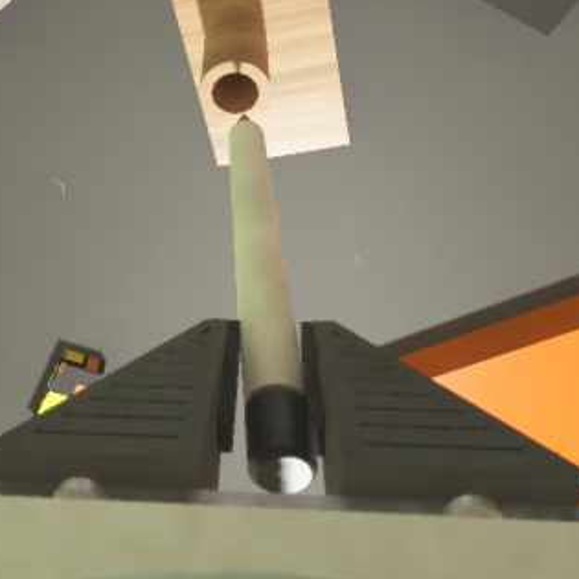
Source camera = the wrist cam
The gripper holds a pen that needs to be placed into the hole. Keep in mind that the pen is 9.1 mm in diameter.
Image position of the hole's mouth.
[235, 93]

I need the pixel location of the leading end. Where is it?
[243, 114]

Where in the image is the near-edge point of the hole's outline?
[235, 72]

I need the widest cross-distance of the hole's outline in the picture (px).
47 px

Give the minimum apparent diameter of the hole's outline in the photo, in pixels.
41 px

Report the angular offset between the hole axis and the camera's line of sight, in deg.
29.8°

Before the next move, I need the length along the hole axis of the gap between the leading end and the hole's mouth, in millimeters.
8 mm

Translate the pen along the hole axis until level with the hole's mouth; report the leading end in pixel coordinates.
[243, 99]

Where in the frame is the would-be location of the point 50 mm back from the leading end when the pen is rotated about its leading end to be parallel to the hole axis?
[245, 240]

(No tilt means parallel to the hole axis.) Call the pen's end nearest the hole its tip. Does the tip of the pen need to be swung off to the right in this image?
Yes.

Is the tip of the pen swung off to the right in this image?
No.

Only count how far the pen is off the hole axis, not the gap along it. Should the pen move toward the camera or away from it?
toward

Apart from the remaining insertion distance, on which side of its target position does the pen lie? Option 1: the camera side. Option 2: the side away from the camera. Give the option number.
2

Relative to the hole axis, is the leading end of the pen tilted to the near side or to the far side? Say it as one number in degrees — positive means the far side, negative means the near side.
6.4
